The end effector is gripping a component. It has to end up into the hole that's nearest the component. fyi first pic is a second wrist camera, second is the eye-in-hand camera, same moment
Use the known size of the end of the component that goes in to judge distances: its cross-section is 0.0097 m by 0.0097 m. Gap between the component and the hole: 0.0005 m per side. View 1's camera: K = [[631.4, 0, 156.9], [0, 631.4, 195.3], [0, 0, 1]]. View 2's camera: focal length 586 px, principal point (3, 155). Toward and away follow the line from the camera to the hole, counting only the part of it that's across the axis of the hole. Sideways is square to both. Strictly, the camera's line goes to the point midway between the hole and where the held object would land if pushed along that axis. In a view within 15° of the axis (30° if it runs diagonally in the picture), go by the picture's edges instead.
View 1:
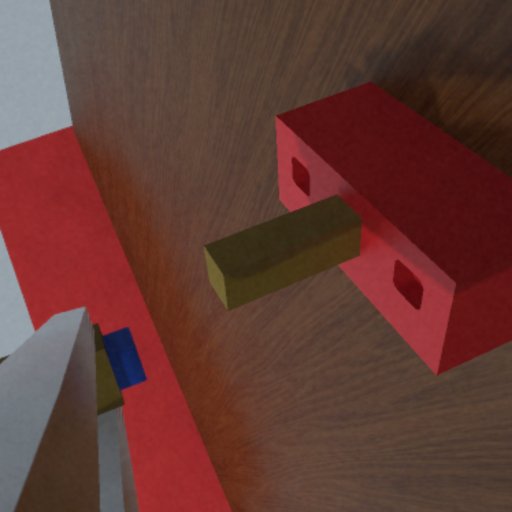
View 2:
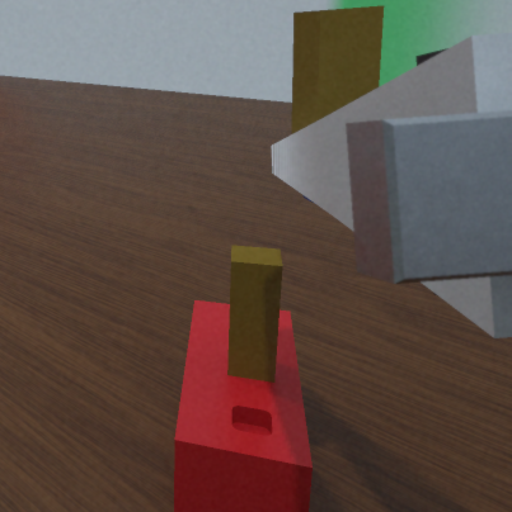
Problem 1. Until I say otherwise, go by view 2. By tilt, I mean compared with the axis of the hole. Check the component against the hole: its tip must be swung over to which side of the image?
Left
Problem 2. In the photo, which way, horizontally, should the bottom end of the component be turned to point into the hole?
Left
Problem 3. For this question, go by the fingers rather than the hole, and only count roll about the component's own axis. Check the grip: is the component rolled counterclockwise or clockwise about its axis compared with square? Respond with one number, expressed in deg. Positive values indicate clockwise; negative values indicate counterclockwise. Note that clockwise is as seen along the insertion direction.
0
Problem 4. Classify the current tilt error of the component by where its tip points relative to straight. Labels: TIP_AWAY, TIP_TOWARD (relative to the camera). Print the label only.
TIP_TOWARD
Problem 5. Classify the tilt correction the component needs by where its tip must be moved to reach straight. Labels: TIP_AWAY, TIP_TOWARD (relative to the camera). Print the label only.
TIP_AWAY
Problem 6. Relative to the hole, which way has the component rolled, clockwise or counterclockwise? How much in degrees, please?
22 degrees counterclockwise
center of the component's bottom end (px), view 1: (137, 352)
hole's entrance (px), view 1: (407, 284)
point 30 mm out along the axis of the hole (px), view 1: (299, 331)
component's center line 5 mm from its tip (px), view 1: (115, 361)
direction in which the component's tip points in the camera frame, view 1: [0.94, -0.33, 0.11]
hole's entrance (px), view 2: (251, 420)
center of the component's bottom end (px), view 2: (329, 200)
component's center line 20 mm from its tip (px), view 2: (332, 120)
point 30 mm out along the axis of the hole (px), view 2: (256, 328)
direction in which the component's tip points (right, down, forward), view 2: [0.07, 0.98, 0.20]
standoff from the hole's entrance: 68 mm
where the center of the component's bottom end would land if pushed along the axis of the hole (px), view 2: (310, 428)
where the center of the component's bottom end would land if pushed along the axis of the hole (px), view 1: (411, 238)
